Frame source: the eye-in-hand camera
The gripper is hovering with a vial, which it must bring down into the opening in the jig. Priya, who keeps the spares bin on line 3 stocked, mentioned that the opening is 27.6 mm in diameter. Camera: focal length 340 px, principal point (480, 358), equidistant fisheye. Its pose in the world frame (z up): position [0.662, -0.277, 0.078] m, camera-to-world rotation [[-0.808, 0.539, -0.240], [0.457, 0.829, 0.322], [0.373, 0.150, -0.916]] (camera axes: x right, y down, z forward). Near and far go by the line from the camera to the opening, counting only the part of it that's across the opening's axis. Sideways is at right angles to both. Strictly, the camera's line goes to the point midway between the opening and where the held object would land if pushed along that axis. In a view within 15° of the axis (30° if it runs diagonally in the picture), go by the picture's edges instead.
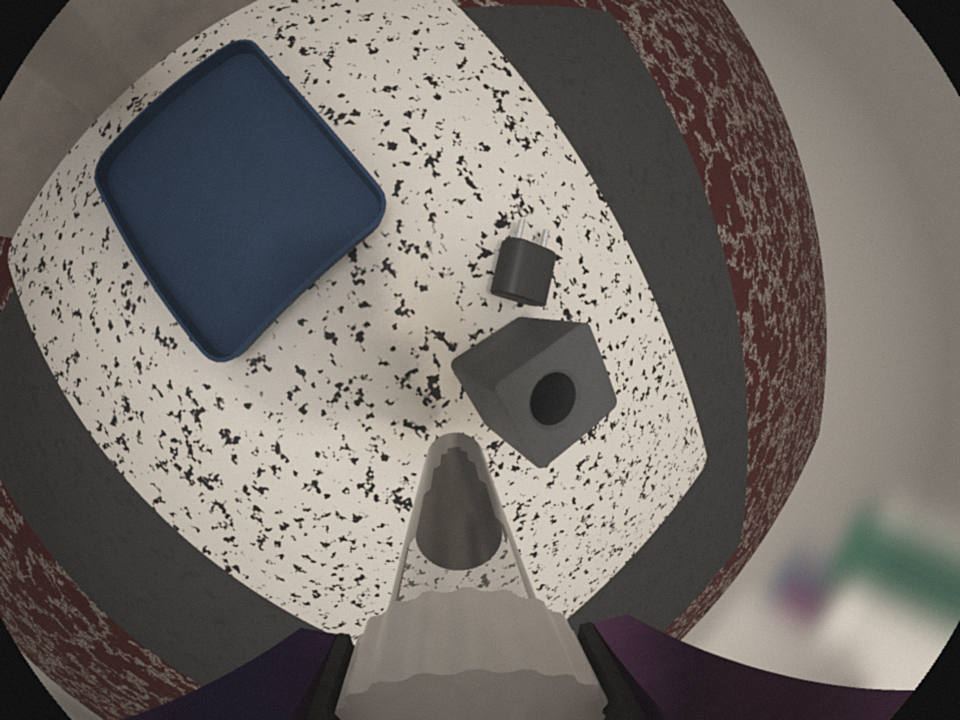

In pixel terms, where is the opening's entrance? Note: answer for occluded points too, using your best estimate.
(556, 400)
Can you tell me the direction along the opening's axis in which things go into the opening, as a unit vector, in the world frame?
[0.00, 0.00, -1.00]
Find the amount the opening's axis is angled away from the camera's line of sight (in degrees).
38°
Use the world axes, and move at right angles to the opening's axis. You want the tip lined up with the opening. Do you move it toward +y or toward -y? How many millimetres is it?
+y, 9.5 mm
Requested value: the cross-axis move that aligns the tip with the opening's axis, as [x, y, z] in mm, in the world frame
[-56.6, 9.5, 0.0]
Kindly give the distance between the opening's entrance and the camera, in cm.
16.9 cm
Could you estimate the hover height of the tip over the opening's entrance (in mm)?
5.2 mm
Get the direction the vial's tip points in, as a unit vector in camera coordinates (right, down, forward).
[-0.08, 0.01, 1.00]
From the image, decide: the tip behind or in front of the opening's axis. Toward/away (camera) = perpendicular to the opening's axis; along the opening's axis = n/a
in front
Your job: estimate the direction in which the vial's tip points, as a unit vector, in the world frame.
[-0.17, 0.29, -0.94]
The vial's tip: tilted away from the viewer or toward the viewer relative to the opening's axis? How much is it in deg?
away, 19°
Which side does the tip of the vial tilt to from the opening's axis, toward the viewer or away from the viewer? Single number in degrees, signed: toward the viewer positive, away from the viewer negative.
-19
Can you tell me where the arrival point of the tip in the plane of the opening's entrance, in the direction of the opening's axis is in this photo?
(451, 455)
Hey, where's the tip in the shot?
(455, 460)
